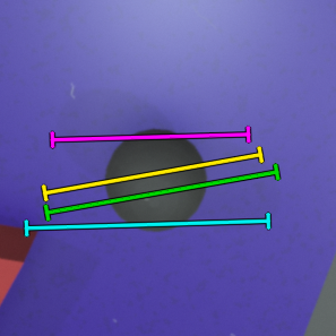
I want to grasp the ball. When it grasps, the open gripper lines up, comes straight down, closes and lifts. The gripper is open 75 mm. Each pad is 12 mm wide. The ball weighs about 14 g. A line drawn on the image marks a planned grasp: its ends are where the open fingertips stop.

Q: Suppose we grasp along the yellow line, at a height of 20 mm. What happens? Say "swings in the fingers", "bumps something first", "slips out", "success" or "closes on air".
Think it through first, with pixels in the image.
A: Open fingertips: (44, 193) and (260, 154)
Way in: clear.
The fingers overlap it by 15 mm from their tips.
Width at the pads: 33 mm
Once gripped, the pads press on it about 10° from head-on.
Weight: about 14 g
Center of mass: (156, 179), 3 mm horizontally from the middle of where it's gripped
The pads can hold that.
Answer: success
